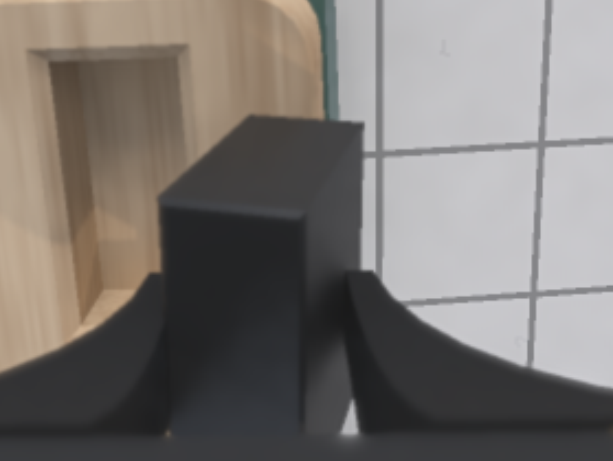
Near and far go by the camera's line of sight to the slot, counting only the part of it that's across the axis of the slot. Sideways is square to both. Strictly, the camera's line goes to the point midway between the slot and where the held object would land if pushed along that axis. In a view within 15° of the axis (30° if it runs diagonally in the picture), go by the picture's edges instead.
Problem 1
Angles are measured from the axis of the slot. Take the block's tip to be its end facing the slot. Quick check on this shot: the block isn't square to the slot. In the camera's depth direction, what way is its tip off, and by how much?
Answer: Toward the camera, 4.4°
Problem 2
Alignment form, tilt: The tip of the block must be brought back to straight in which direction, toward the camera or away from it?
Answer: The tip must be brought back 4.4° away from the camera.
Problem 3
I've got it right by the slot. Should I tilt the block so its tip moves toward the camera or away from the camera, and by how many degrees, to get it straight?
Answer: Tip away from the camera, 4.4°
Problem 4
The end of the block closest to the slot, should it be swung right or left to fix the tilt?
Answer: It should be swung left.
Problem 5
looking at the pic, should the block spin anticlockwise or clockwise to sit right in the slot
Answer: anticlockwise
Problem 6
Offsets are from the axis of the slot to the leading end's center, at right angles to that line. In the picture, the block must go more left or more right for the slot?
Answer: More left
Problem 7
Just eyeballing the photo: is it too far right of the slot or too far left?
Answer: It's too far right.
